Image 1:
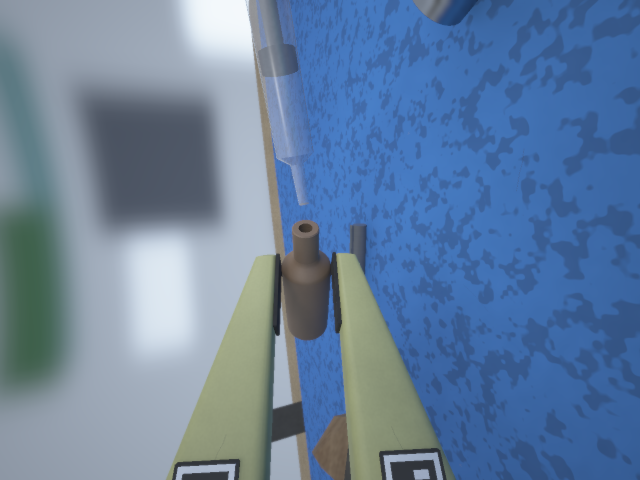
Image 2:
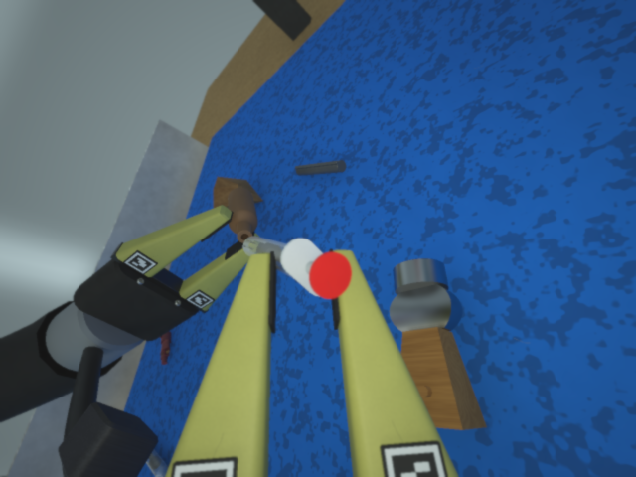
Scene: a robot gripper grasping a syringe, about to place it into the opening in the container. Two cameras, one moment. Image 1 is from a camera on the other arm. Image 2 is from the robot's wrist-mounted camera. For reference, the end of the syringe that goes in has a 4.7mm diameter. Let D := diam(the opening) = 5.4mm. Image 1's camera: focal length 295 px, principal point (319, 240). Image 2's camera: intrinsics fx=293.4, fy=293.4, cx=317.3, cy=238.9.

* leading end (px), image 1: (304, 203)
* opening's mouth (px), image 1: (305, 228)
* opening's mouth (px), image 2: (245, 236)
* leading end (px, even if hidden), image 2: (246, 243)
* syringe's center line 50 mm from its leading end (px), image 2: (271, 253)
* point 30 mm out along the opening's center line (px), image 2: (247, 261)
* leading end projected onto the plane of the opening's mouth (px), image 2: (245, 235)
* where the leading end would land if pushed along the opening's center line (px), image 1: (304, 226)

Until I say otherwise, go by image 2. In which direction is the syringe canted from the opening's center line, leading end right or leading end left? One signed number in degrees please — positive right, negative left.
-14

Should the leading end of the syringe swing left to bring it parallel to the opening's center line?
no

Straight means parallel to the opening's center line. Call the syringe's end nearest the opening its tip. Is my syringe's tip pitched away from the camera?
Yes.

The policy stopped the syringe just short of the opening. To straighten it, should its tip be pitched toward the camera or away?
Its tip should be pitched toward the camera.
